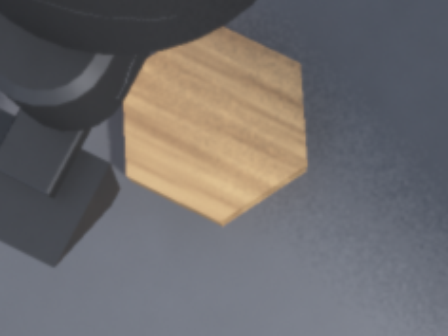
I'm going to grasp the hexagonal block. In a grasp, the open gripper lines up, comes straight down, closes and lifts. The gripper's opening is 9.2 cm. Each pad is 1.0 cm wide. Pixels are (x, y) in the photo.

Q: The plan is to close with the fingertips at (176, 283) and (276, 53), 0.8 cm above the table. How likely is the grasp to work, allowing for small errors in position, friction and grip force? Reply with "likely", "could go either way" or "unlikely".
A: could go either way
